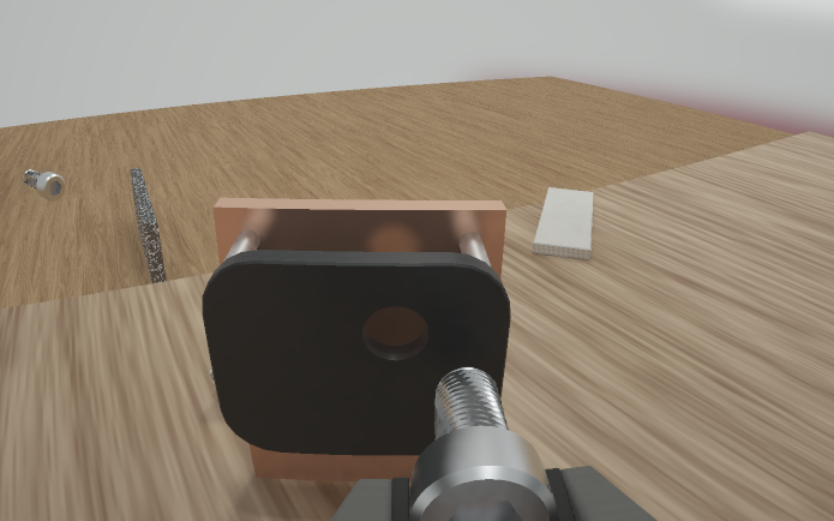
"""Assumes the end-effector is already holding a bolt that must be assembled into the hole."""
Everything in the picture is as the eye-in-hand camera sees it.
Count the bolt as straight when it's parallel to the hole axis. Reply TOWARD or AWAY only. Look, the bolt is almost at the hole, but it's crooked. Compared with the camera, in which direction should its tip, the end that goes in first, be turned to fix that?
TOWARD
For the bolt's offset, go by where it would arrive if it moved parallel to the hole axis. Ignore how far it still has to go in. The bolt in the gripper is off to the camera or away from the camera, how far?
Away from the camera, 10.6 mm.
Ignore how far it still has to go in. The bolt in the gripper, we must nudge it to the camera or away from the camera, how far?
To the camera, 10.6 mm.
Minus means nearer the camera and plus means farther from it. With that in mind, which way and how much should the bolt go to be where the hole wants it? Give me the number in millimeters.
-10.6 mm
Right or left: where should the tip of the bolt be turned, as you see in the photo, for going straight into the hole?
left
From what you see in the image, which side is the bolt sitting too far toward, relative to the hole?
The right
